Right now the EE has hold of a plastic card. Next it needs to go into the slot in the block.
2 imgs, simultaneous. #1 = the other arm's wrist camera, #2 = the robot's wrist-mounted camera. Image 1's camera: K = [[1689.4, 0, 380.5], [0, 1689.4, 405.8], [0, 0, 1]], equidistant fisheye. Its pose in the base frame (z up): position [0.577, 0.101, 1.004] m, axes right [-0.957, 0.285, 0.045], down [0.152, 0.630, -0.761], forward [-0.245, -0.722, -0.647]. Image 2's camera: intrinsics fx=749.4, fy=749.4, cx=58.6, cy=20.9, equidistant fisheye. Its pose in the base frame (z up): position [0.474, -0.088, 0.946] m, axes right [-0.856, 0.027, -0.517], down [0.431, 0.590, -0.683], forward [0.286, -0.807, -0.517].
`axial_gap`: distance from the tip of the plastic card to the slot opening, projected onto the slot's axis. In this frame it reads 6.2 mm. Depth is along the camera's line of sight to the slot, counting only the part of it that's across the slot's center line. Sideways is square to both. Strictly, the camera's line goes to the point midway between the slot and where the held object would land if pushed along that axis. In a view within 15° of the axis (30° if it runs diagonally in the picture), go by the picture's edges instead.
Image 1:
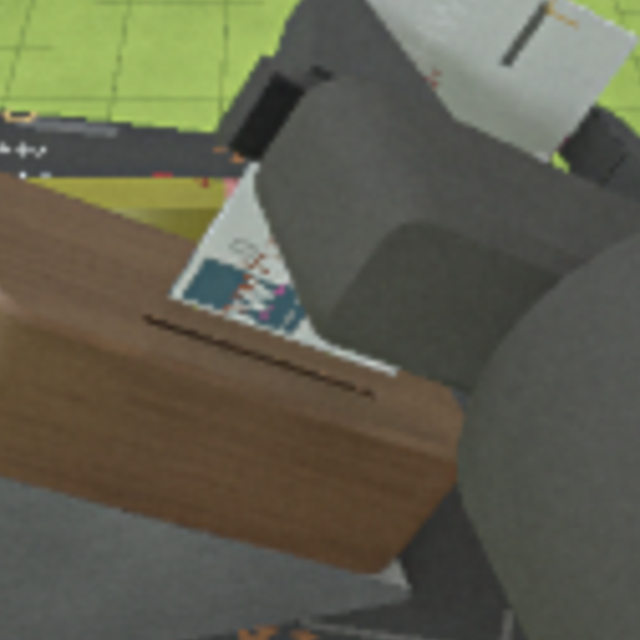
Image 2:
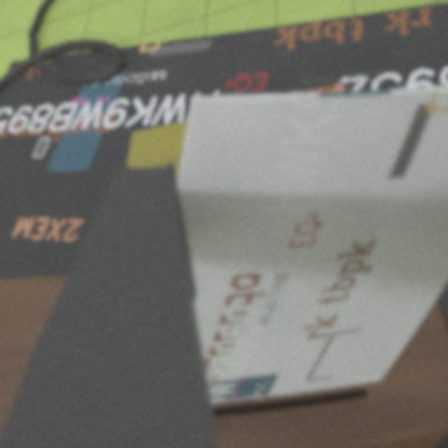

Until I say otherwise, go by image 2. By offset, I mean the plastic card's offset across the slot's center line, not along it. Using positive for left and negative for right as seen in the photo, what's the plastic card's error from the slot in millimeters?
-0.9 mm
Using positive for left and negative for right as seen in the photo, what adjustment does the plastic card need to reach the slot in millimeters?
+0.9 mm
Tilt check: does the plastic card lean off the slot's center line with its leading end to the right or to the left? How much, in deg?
0.0 degrees
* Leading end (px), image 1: (285, 336)
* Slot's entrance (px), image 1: (265, 358)
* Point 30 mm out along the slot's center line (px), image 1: (344, 241)
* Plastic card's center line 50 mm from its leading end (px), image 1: (423, 136)
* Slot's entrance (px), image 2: (252, 407)
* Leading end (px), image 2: (263, 395)
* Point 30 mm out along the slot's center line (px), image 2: (285, 341)
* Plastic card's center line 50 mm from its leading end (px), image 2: (328, 259)
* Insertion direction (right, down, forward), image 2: [0.00, 0.81, 0.59]
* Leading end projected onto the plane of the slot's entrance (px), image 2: (257, 407)
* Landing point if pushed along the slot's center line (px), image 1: (269, 359)
